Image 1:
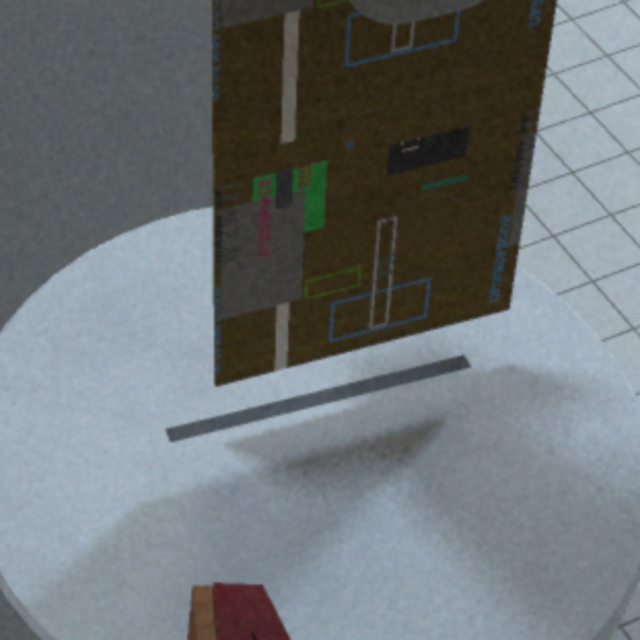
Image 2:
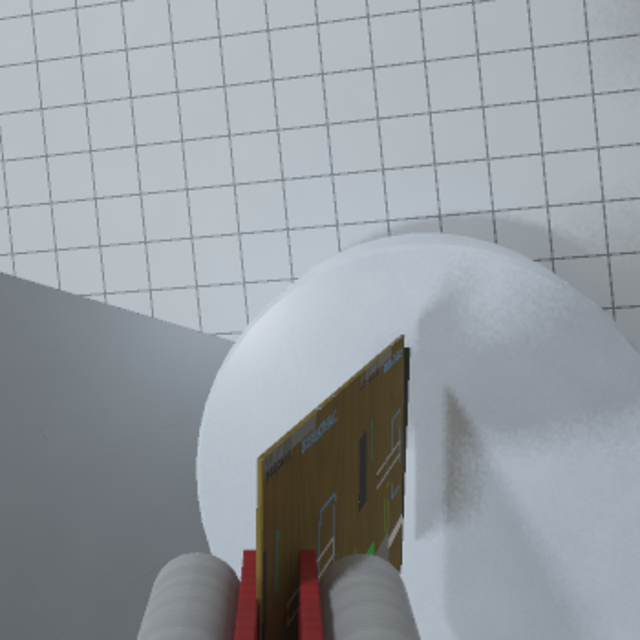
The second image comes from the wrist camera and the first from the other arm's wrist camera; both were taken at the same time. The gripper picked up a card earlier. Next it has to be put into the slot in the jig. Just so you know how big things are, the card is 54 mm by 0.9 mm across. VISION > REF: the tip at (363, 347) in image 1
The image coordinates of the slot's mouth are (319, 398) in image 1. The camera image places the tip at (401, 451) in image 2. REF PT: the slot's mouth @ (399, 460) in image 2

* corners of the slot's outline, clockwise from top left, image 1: (164, 429), (464, 354), (471, 367), (170, 442)
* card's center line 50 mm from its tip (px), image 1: (383, 82)
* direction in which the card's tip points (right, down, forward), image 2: [0.35, -0.01, 0.93]
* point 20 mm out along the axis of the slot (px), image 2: (397, 493)
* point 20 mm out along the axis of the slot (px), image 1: (332, 321)
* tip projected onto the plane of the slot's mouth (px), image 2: (402, 434)
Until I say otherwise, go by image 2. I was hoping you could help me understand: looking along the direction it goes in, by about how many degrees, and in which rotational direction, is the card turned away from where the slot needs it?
2° counterclockwise
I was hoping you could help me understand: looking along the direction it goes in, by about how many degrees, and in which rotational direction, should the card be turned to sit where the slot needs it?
2° clockwise
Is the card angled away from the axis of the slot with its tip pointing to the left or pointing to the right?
right
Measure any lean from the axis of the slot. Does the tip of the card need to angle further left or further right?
Further left
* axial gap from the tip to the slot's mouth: 11.7 mm
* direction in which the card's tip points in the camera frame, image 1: [0.08, 0.70, 0.71]
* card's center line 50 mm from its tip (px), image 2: (339, 546)
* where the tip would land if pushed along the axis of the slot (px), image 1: (355, 391)
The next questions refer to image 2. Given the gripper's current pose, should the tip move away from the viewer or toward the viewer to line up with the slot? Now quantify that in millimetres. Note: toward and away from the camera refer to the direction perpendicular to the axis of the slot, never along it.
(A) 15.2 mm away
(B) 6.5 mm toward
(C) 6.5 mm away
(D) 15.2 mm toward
C
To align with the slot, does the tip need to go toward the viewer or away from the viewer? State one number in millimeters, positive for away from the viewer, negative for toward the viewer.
6.5
